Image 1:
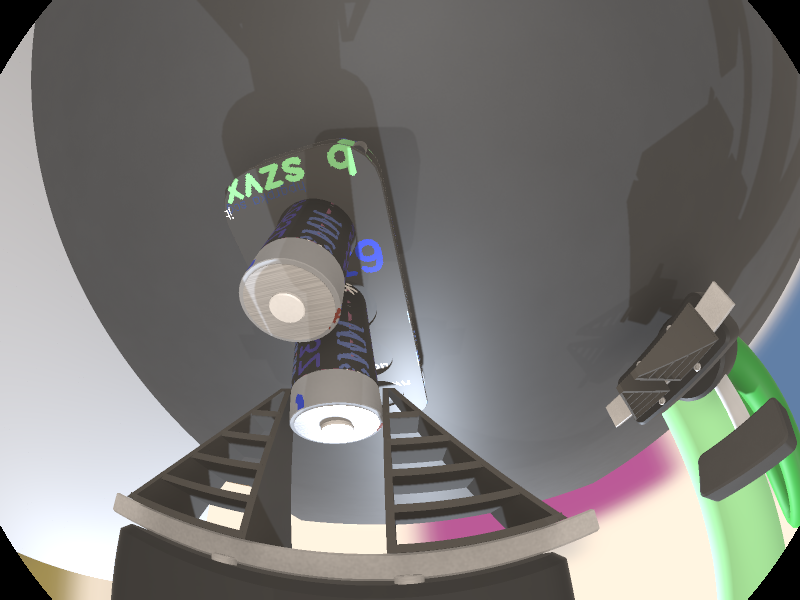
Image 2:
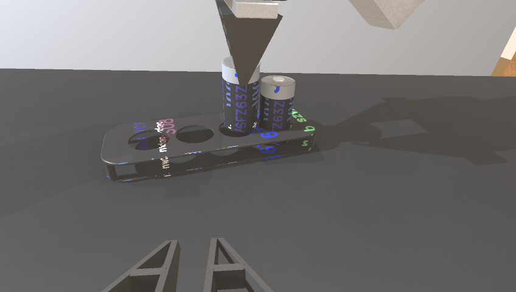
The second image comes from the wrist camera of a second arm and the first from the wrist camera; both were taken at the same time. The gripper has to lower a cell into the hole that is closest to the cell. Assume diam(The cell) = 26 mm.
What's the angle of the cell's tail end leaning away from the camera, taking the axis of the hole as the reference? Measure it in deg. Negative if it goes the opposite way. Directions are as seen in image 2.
-6.9
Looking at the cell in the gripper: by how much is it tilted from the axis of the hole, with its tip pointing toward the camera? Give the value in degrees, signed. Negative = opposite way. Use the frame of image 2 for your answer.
-6.9
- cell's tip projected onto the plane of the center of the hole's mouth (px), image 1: [333, 303]
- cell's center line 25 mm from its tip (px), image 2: [240, 94]
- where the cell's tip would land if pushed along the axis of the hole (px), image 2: [240, 126]
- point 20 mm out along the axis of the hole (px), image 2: [236, 104]
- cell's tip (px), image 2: [240, 123]
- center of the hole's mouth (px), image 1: [342, 309]
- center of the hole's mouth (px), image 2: [236, 128]
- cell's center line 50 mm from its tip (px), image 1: [337, 426]
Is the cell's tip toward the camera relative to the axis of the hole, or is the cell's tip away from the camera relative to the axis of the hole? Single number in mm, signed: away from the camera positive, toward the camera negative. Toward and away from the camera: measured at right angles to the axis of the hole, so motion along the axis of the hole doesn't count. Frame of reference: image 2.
3.2
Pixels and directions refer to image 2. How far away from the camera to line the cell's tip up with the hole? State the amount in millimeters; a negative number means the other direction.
-3.2
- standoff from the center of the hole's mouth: 2.8 mm
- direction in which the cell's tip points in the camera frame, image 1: [-0.18, -0.62, 0.76]
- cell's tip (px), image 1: [333, 307]
